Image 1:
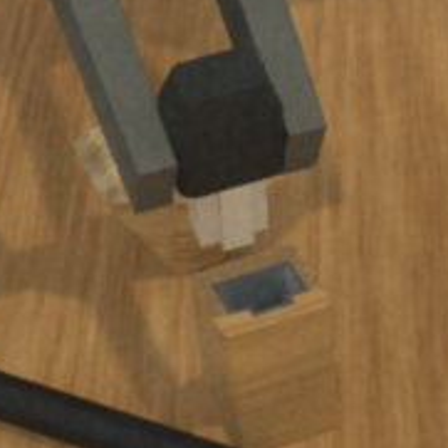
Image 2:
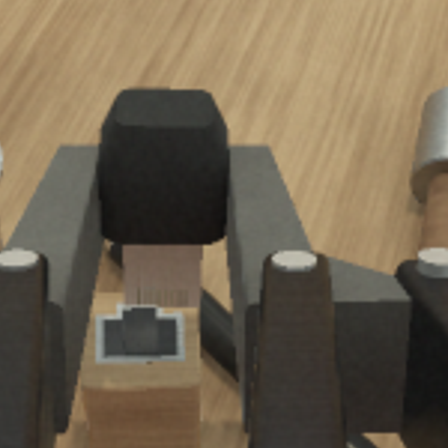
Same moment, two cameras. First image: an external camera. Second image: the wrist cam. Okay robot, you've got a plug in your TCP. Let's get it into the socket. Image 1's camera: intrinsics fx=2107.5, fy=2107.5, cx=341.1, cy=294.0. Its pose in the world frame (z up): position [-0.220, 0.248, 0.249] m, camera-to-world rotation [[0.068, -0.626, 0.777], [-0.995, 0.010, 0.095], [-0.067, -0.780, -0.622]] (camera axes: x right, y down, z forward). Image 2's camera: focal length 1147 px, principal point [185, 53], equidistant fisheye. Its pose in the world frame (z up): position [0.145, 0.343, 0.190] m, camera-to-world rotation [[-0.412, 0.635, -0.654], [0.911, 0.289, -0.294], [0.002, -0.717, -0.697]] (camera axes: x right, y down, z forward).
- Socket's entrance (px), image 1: [259, 287]
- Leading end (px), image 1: [228, 224]
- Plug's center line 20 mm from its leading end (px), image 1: [222, 141]
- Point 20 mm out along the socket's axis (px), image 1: [248, 192]
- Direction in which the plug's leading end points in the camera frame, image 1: [0.01, 0.63, 0.77]
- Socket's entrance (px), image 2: [140, 337]
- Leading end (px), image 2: [162, 293]
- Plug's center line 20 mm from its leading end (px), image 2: [163, 192]
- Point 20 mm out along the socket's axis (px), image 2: [136, 268]
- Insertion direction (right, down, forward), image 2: [0.00, 0.72, 0.70]
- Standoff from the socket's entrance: 14 mm
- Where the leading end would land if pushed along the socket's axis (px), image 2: [163, 341]
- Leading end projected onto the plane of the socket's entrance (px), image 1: [236, 291]
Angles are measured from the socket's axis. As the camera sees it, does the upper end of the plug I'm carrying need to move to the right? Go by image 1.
No
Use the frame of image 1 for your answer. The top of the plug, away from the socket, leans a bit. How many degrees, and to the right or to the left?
2° to the right
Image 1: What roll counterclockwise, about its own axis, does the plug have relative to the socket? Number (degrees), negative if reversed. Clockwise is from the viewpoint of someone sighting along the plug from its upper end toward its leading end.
-2
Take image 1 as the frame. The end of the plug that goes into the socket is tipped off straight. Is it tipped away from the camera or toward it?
away
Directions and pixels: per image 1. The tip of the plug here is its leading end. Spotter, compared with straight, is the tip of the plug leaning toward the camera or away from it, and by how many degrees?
Away from the camera, 12°
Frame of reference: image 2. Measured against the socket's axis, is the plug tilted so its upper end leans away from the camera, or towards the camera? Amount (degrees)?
13° away
